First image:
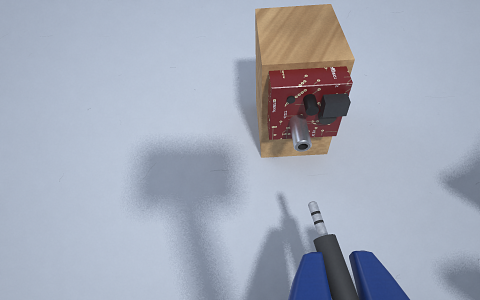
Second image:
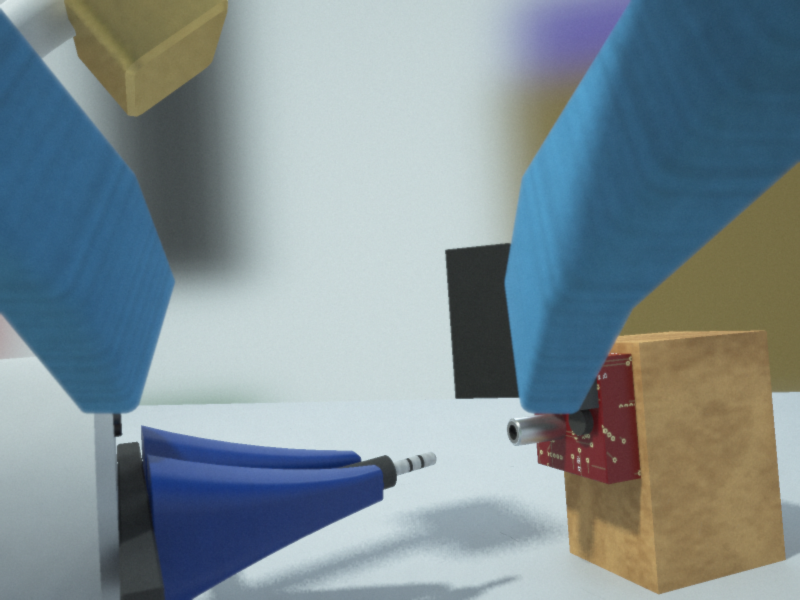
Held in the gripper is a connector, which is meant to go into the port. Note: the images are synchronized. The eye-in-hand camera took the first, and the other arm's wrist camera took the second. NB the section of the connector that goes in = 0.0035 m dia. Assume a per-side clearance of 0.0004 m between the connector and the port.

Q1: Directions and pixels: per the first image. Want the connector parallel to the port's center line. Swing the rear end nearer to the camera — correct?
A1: yes
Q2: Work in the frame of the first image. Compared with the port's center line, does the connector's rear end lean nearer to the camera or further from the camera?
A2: further
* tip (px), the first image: x=311, y=202
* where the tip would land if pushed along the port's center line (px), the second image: x=514, y=445
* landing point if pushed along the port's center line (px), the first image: x=302, y=151
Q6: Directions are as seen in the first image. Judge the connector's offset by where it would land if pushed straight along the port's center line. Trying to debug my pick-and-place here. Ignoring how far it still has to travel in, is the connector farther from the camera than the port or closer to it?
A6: Farther
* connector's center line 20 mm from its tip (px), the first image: x=330, y=255
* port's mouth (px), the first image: x=302, y=146
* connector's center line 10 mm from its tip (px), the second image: x=401, y=467
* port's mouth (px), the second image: x=513, y=432
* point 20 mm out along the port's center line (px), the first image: x=311, y=187
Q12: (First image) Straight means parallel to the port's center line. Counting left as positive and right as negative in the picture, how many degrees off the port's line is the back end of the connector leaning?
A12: -8°
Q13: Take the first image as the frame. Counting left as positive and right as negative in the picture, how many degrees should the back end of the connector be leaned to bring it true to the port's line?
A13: 8°
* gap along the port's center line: 24 mm
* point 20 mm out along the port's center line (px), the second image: x=448, y=441
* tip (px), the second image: x=433, y=457
